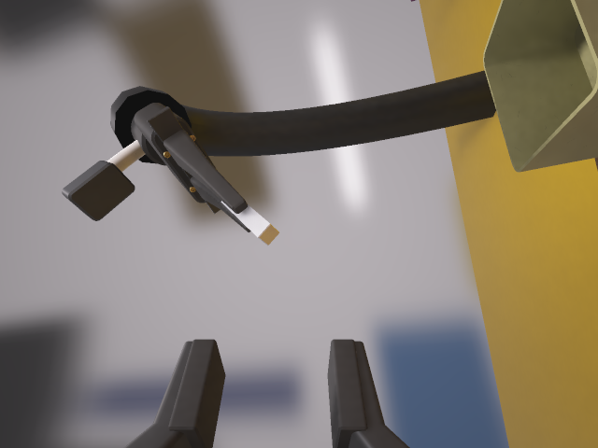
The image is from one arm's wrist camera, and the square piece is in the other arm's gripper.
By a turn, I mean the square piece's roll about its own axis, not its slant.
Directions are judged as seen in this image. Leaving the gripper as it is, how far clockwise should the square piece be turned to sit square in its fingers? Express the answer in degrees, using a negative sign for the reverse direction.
14
